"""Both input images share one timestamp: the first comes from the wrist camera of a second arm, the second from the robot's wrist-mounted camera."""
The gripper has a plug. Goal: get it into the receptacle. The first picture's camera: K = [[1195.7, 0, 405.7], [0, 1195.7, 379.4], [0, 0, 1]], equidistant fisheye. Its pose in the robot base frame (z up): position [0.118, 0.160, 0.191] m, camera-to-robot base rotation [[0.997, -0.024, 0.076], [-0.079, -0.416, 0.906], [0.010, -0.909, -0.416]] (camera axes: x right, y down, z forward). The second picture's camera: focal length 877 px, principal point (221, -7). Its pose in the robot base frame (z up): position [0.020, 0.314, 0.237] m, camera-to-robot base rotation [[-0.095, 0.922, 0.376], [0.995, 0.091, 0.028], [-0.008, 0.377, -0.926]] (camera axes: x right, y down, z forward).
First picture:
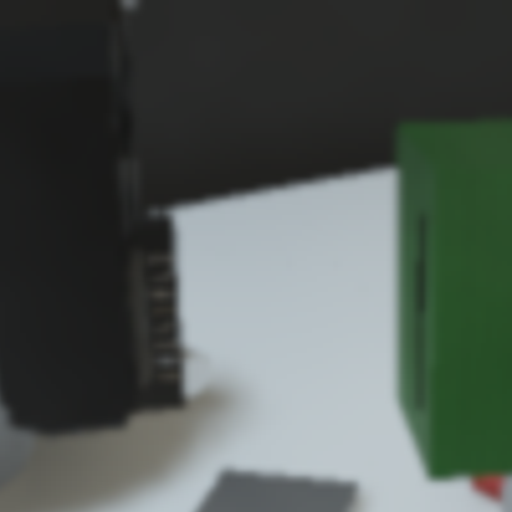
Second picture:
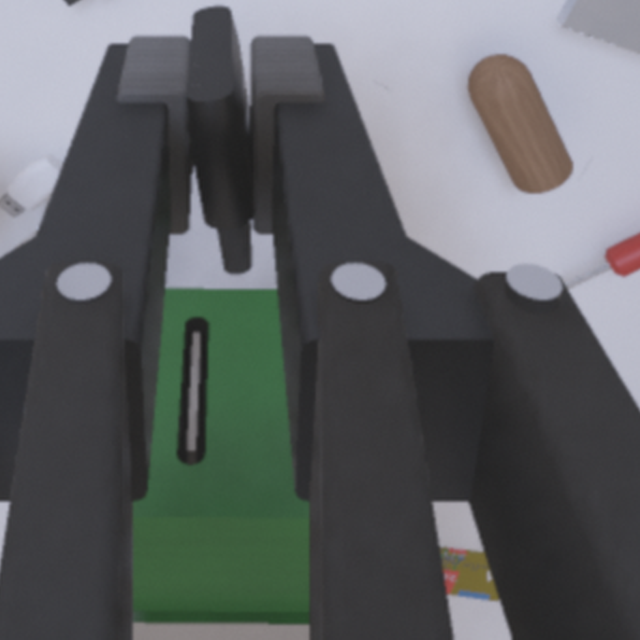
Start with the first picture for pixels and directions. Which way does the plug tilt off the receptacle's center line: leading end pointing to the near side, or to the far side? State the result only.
Far side
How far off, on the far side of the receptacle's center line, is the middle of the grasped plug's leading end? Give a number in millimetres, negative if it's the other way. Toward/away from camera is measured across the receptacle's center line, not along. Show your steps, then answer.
The first picture: leading end at (178, 312), receptacle at (420, 315)
The second picture: leading end at (236, 207), receptacle at (194, 383)
Let g be the gap along the axis, d the offset away from the first picture's camera, and s the offset downward in the first picture
s ≈ -2.4 mm
In the first picture it looks 35.2 mm out along the axis: 0.98 g + 0.18 d = 35.2
In the second picture it looks 6.8 mm across the axis (right is positive): 0.95 d - 0.32 s = 6.8
Solving: g = 34.8 mm, d = 6.3 mm
=> +6.3
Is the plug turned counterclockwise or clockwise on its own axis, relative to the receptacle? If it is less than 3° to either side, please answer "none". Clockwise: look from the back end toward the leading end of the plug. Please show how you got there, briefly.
Across its leading end, its midline runs from (173, 214) to (184, 405)
Matched to the receptacle, that would run from (173, 215) to (184, 404)
So it's rolled about 0°
=> none
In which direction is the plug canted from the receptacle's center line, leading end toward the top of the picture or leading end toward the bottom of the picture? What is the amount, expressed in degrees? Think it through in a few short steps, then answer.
Leading end at (178, 312)
10 mm back along its center line: (111, 320)
If it were straight, that would be at (110, 317)
The difference has a component of 3.1 px toward the bottom of the picture
At about 6.87 px/mm, that's 3.1 / 6.87 = 0.5 mm
Its back end leans asin(0.5 / 10) = 3° that way, so its leading end points toward the top of the picture
=> Up, 3°
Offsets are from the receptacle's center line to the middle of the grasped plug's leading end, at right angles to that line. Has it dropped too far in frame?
No
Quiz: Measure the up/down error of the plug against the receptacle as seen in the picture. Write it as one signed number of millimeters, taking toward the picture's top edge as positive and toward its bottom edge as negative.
+2.4 mm
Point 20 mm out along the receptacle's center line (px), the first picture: (281, 323)
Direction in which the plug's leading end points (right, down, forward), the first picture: [0.95, -0.11, 0.29]
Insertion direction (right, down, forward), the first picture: [0.98, -0.06, 0.16]
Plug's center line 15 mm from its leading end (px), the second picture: (222, 121)
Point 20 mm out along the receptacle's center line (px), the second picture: (192, 286)
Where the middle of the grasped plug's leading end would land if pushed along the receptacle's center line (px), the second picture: (235, 383)
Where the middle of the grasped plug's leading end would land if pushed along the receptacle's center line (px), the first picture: (412, 299)
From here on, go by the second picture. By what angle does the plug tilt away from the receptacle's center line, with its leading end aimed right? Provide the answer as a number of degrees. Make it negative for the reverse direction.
+8
